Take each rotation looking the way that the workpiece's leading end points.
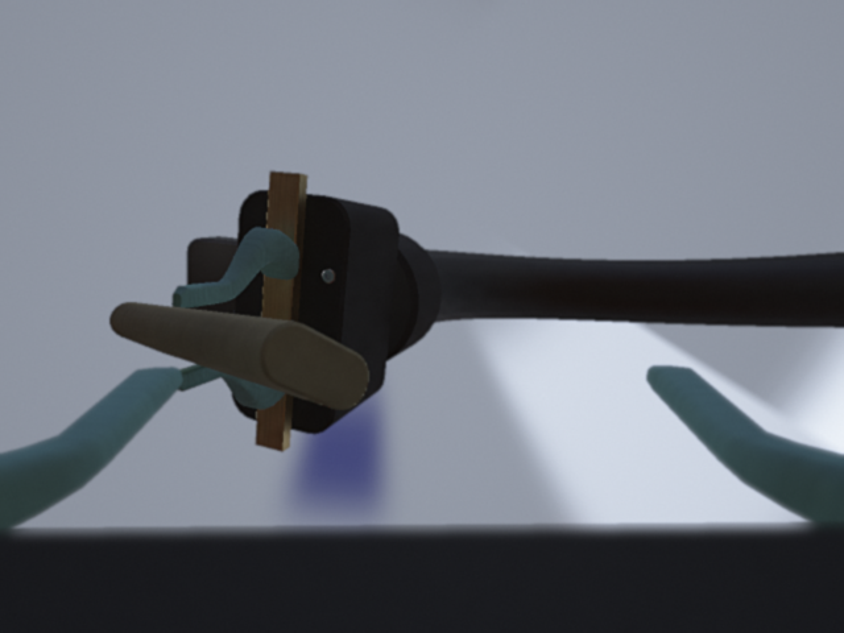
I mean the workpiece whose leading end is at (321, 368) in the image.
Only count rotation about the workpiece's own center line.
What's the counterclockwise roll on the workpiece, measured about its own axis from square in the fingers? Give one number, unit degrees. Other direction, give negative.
28

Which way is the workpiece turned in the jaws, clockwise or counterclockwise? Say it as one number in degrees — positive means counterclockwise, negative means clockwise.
28
